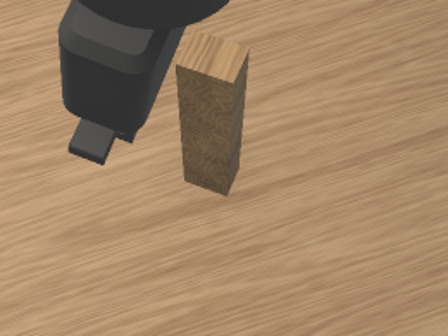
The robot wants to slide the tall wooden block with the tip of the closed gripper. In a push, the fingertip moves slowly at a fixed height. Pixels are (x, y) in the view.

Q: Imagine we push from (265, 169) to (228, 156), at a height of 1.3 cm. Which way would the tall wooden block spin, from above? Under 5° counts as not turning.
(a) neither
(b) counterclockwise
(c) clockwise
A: b
